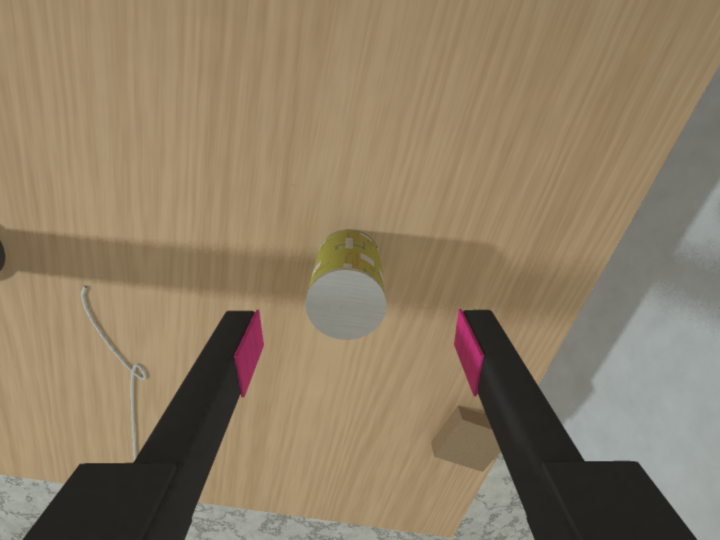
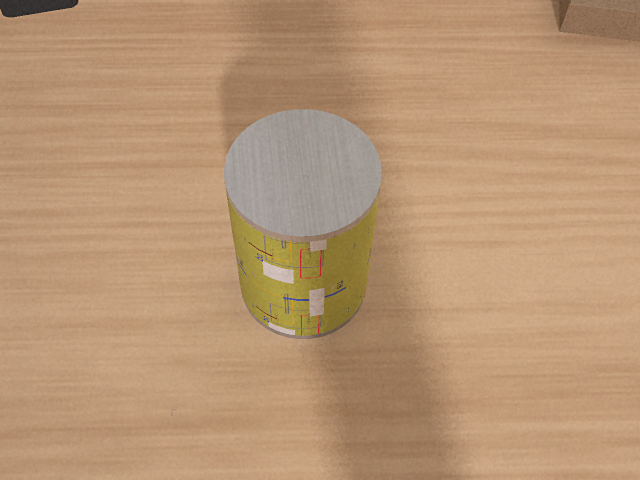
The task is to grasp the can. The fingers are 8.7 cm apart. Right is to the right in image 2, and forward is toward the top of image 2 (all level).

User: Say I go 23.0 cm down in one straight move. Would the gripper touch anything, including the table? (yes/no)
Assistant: no
